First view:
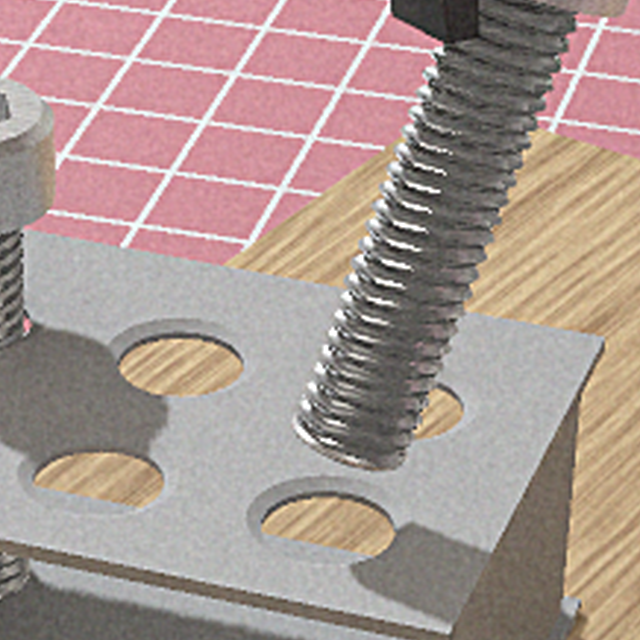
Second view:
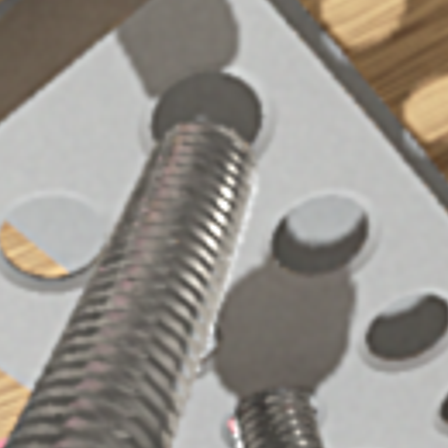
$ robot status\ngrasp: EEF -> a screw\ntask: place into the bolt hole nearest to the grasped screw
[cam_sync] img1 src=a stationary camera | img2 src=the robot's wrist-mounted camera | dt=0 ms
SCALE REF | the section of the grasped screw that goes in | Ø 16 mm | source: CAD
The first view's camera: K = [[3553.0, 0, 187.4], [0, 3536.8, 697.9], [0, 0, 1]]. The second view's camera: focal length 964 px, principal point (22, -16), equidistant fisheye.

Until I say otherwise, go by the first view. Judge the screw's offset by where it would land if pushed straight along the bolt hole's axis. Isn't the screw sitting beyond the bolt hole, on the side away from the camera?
Yes
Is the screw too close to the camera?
No.
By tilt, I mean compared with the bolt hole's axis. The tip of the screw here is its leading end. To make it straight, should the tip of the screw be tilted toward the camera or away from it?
The tip should be tilted 12.4° away from the camera.
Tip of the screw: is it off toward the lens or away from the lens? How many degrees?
Toward the lens, 12.4°
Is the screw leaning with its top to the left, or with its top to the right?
Top to the right
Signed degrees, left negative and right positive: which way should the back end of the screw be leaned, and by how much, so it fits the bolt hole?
-17.7°
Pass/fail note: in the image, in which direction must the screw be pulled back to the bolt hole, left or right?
Left
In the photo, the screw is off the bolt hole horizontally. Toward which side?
The right side
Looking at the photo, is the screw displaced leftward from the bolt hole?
No
